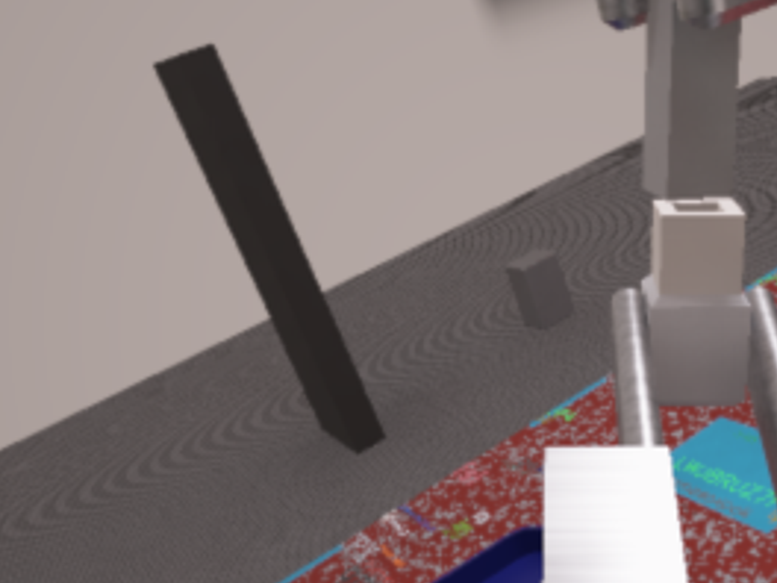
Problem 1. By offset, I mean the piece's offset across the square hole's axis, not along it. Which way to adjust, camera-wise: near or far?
Far.

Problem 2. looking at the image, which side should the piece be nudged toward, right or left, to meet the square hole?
right

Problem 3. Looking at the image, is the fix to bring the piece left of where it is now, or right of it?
The fix is to bring it right.

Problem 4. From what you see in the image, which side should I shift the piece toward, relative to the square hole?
The right
